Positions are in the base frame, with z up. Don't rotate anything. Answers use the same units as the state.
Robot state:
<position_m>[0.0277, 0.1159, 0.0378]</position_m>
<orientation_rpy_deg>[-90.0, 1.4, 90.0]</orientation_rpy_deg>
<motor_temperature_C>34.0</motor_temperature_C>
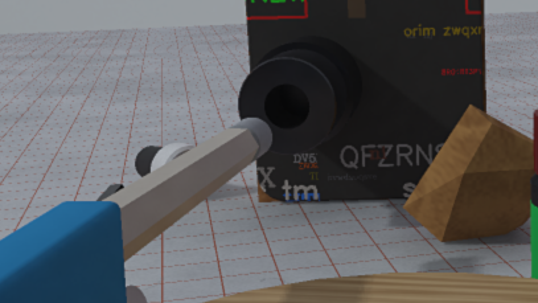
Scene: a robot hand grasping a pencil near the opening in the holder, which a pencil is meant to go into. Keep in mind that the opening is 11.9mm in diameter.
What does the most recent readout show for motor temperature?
34.0 C
